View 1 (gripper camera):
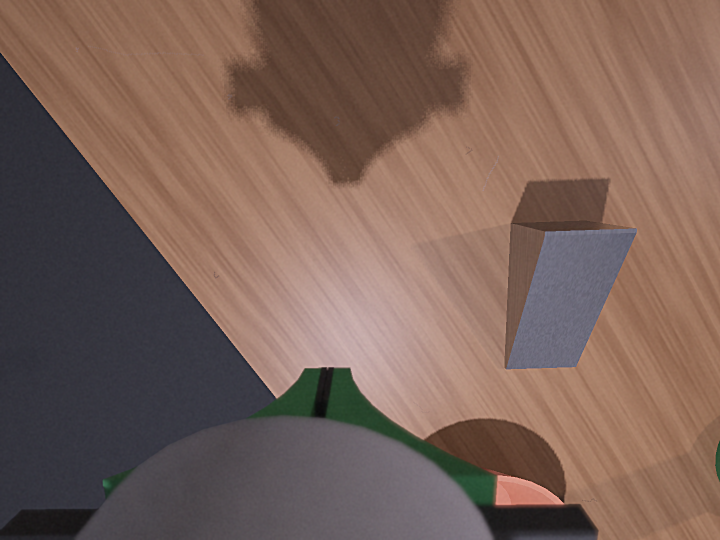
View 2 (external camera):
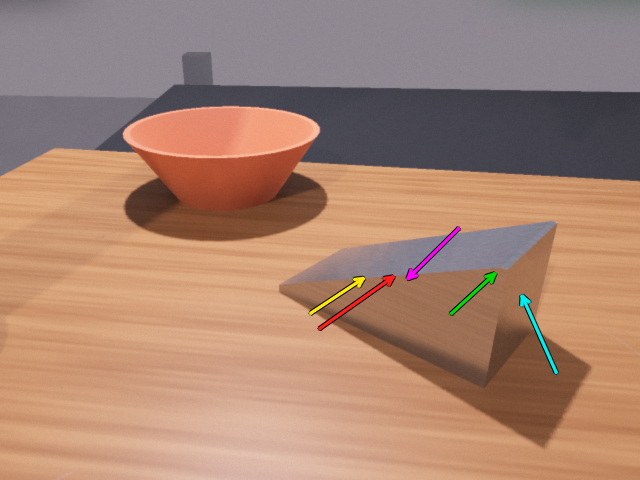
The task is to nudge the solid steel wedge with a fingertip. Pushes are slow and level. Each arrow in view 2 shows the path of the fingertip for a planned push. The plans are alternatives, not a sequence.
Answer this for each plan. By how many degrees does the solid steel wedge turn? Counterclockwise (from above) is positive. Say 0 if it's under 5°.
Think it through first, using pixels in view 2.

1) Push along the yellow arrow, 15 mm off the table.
Center of mass: [433, 287]
Path: [310, 313] to [363, 278]
Looking along the push, its line passes 23 mm left of the center of mass.
Pushing on the left turns it clockwise.
Answer: -19

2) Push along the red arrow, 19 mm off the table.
Center of mass: [433, 287]
Path: [319, 328] to [392, 277]
Looking along the push, its line passes 12 mm left of the center of mass.
Pushing on the left turns it clockwise.
Answer: -13
